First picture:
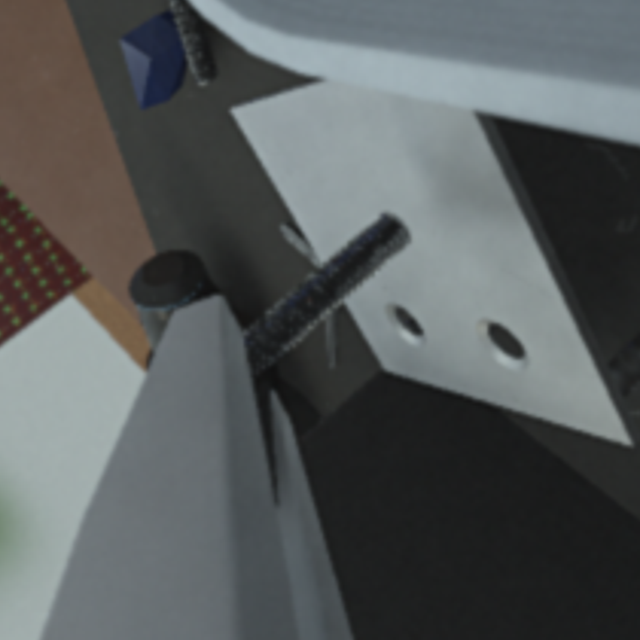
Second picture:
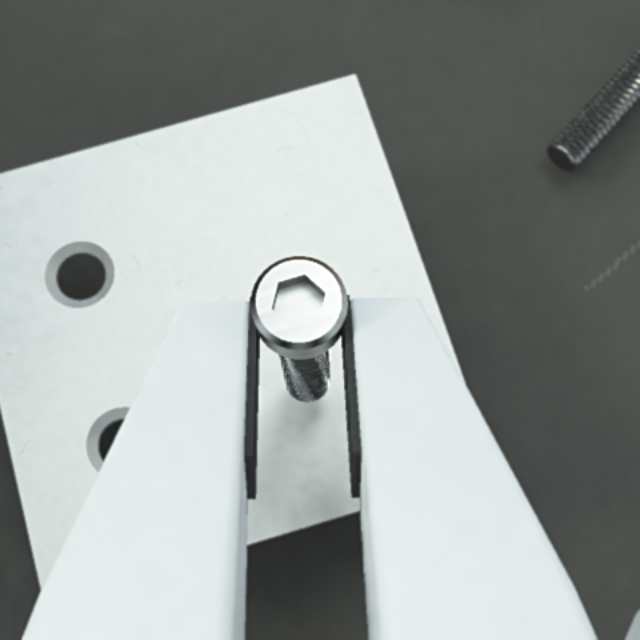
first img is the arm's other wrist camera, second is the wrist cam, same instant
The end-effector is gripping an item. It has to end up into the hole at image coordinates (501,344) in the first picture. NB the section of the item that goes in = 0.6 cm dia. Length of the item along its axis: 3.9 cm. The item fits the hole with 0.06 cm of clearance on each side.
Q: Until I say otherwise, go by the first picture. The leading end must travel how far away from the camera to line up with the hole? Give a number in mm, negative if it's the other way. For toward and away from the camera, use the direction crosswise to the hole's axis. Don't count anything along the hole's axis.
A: 12.5
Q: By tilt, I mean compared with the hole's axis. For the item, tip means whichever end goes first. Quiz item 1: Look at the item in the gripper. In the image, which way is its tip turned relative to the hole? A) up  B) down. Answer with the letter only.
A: A
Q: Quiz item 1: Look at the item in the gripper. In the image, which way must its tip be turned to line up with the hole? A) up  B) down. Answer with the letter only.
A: B
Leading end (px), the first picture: (396, 227)
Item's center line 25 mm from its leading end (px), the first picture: (264, 341)
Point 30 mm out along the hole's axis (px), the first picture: (358, 471)
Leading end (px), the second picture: (307, 380)
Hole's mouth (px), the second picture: (122, 443)
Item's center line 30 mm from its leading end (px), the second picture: (301, 323)
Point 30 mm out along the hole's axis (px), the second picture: (76, 400)
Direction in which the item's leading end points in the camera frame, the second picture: [0.05, 0.27, 0.96]
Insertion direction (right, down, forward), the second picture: [0.03, 0.28, 0.96]
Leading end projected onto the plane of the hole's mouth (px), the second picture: (307, 390)
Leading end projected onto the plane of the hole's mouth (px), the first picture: (428, 201)
